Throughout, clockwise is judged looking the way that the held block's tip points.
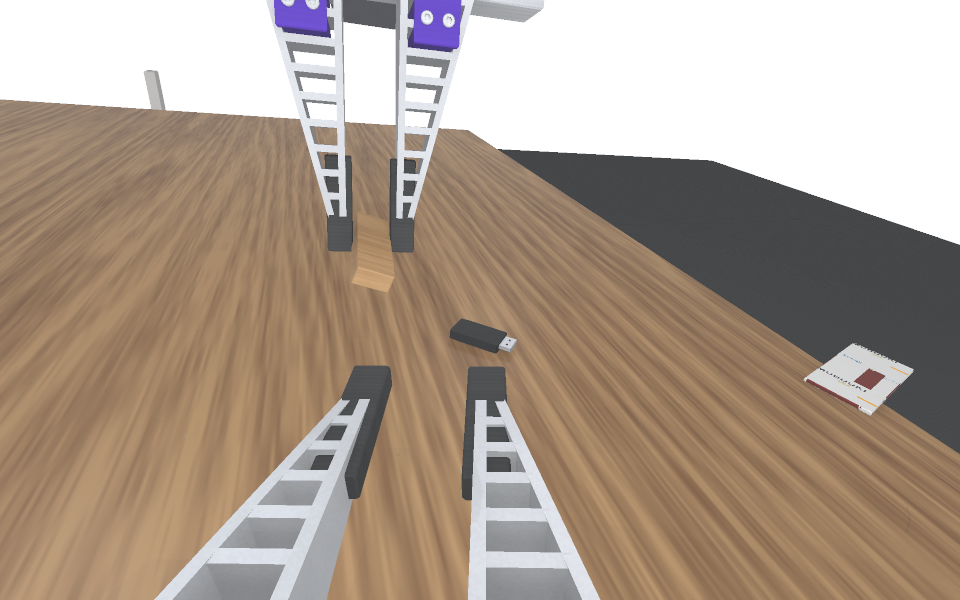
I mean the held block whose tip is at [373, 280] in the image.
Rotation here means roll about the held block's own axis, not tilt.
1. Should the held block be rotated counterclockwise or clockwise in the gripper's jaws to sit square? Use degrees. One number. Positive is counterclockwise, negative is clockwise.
-19

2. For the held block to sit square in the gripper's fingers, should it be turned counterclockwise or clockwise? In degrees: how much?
Clockwise, 19°
